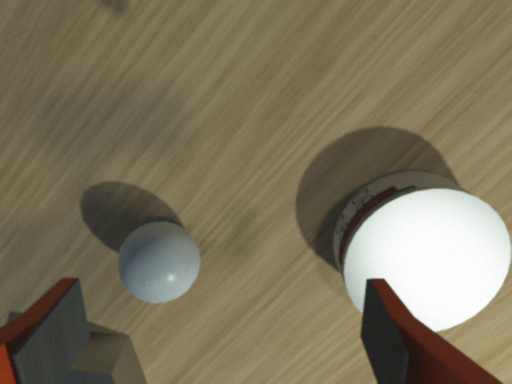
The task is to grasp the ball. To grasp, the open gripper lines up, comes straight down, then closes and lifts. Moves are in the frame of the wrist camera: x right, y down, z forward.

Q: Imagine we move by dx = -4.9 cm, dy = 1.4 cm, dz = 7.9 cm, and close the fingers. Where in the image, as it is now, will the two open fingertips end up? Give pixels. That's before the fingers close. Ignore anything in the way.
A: (59, 286) and (217, 286)

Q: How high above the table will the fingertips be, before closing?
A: 4.8 cm

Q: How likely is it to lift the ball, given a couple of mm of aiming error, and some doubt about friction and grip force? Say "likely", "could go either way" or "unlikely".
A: unlikely
